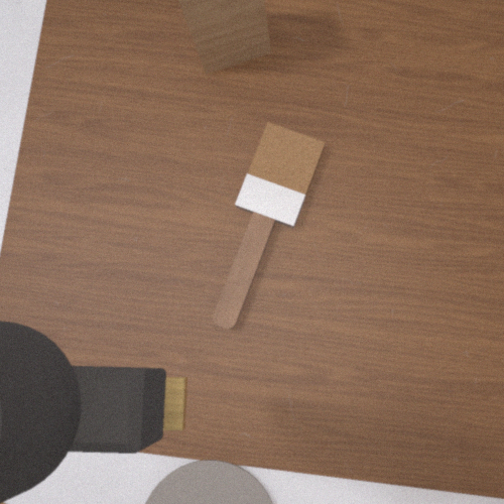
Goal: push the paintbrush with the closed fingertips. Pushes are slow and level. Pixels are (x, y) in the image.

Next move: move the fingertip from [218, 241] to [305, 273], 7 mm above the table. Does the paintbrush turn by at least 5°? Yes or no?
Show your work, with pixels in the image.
In the image, it goes mostly right.
The center of mass is at [267, 210].
The push's line passes below the center of mass.
Pushing right, below the center of mass, turns it counterclockwise.
Answer: Yes
